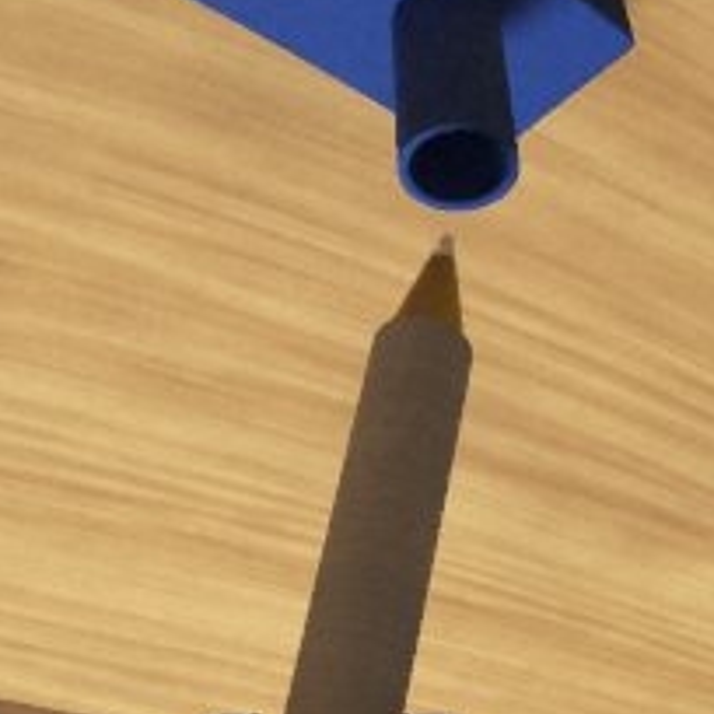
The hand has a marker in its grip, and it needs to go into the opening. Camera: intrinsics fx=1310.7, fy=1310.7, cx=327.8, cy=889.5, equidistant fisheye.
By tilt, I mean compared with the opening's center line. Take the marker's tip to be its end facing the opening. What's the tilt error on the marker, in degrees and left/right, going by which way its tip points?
11.3° right
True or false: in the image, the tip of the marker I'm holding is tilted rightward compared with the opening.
True
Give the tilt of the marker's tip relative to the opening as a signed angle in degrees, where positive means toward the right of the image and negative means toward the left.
+11.3°
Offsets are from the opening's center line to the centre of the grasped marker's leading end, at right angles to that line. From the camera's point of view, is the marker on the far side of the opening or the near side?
The far side
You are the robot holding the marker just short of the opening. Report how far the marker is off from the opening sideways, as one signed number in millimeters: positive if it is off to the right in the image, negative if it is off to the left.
-2 mm
